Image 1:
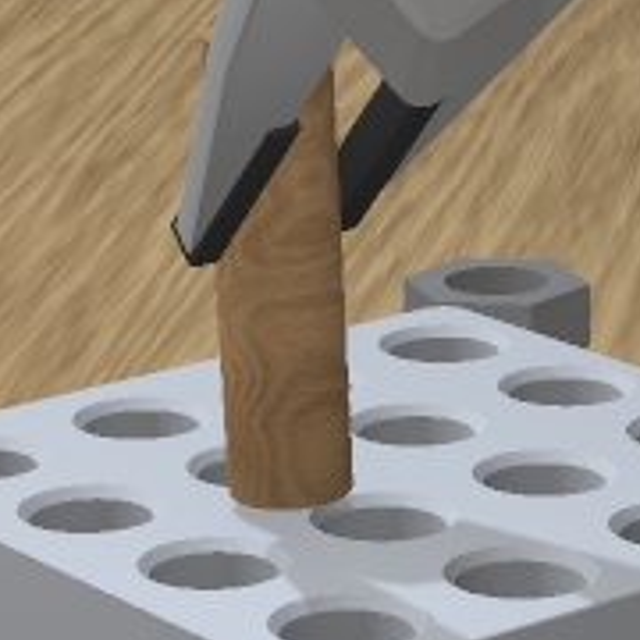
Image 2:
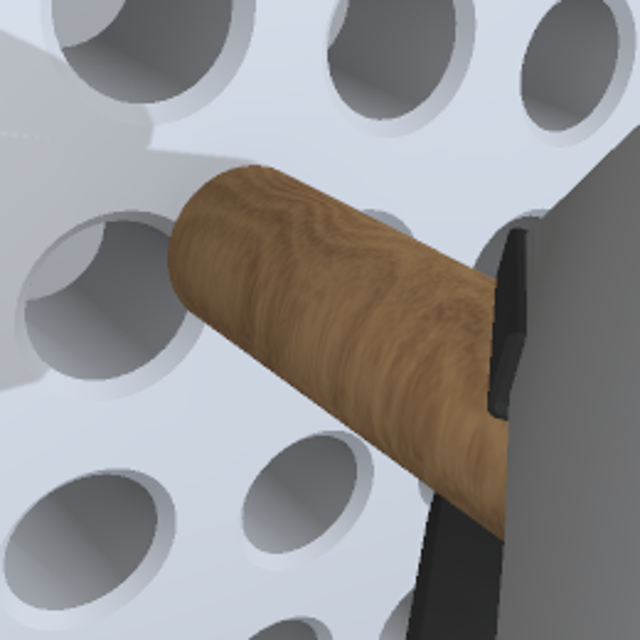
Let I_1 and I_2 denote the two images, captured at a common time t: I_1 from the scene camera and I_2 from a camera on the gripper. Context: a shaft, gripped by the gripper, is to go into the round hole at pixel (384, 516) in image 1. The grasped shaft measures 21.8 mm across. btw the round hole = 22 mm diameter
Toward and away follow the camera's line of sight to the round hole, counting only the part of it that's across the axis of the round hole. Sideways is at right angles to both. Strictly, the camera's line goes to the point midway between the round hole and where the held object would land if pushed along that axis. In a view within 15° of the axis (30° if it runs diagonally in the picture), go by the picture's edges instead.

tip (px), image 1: (290, 487)
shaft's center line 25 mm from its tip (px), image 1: (283, 350)
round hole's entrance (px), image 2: (119, 309)
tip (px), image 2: (244, 247)
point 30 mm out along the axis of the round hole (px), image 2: (243, 420)
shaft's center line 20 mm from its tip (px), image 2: (334, 302)
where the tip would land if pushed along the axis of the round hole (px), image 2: (231, 237)
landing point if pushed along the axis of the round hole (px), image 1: (291, 506)
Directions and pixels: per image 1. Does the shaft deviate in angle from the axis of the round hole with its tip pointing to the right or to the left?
right
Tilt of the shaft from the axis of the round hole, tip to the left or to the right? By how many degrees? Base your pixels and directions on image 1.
2° right
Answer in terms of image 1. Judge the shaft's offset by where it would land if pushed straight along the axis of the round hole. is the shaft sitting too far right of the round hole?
no
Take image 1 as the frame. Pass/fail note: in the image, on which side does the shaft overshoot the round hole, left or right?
Left
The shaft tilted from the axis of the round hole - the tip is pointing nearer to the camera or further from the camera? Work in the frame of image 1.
further
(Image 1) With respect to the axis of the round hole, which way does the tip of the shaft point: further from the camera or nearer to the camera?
further
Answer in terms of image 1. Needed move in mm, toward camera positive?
5.9 mm
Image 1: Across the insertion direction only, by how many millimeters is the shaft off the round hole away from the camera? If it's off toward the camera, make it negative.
+5.9 mm
